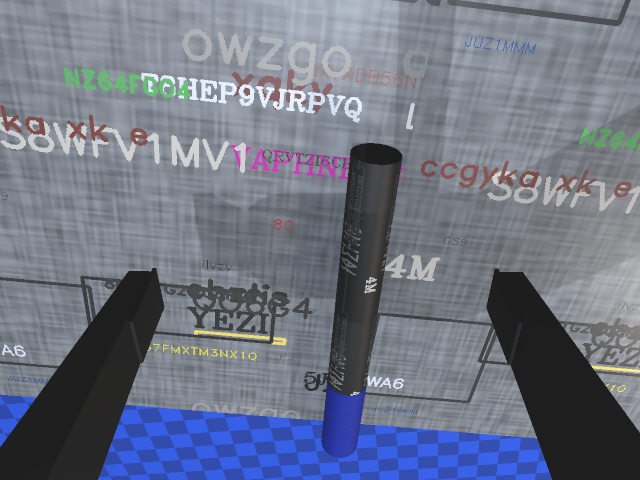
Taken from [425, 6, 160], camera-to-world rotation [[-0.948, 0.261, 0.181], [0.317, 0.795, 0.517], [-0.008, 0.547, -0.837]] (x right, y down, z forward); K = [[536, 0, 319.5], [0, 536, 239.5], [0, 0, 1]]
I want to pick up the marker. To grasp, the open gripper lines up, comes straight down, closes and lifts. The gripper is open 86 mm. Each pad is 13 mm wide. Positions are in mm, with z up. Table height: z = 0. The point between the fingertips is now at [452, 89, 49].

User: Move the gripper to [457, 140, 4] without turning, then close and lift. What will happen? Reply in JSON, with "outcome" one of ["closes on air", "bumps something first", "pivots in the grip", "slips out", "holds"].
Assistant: {"outcome": "holds"}
